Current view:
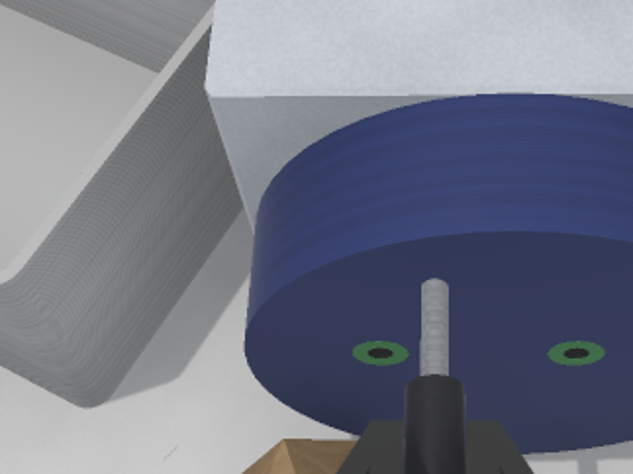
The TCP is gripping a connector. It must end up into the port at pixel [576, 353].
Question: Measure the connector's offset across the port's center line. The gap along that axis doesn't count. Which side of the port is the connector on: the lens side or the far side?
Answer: the lens side

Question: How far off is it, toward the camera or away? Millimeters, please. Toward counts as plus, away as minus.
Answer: +39.7 mm

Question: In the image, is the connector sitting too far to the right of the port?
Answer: No

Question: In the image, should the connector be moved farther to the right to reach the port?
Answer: Yes

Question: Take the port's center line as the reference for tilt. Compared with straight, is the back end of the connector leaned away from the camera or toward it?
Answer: Toward the camera

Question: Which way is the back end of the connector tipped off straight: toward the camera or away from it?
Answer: The back end is tipped toward the camera.

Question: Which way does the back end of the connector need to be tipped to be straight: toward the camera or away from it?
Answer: The back end needs to be tipped away from the camera.
